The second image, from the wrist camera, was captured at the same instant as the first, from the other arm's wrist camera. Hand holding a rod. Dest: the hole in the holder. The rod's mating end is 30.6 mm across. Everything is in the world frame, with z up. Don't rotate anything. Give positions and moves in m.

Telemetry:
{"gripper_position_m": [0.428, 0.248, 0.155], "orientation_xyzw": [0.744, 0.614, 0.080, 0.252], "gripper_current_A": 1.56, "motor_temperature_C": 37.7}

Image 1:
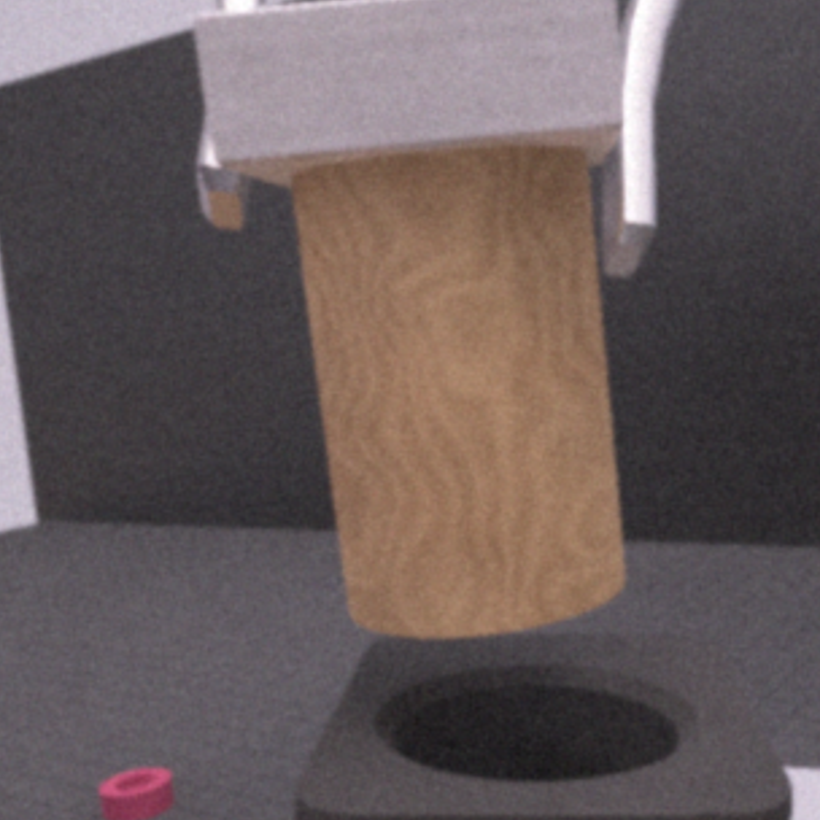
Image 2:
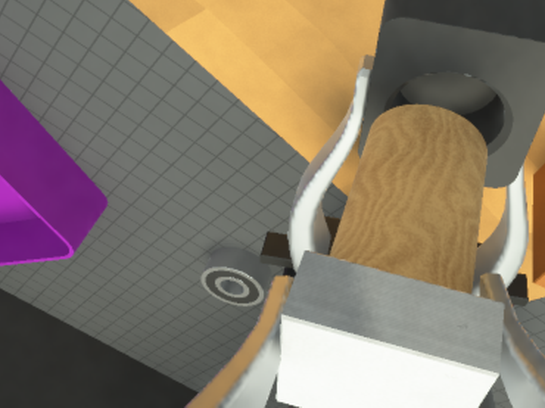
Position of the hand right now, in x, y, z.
[0.428, 0.248, 0.155]
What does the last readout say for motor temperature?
37.7 C
